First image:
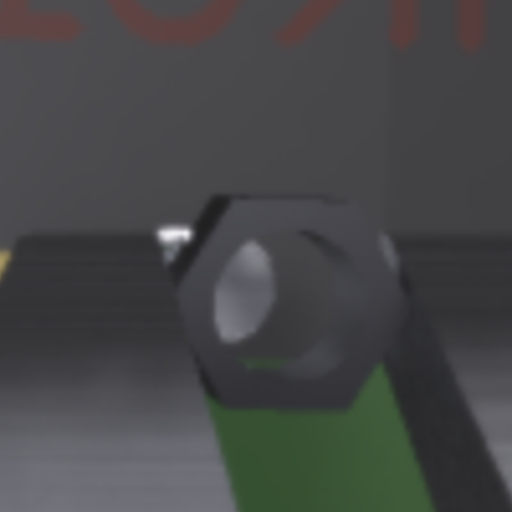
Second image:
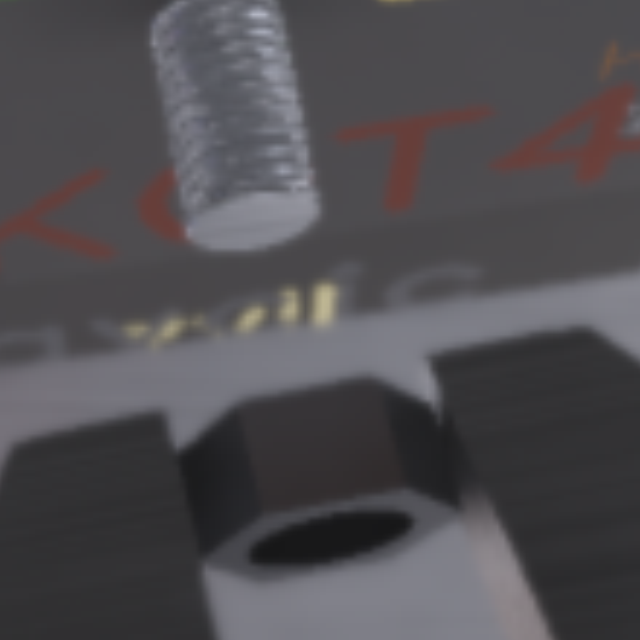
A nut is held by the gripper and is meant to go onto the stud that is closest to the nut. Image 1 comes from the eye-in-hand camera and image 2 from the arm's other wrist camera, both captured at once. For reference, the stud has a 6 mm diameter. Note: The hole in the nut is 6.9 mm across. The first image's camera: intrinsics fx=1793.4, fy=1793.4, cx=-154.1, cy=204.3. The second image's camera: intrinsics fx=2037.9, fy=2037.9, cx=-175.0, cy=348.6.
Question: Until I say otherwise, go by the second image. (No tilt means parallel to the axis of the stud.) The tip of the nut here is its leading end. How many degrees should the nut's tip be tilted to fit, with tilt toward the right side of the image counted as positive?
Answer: 3°
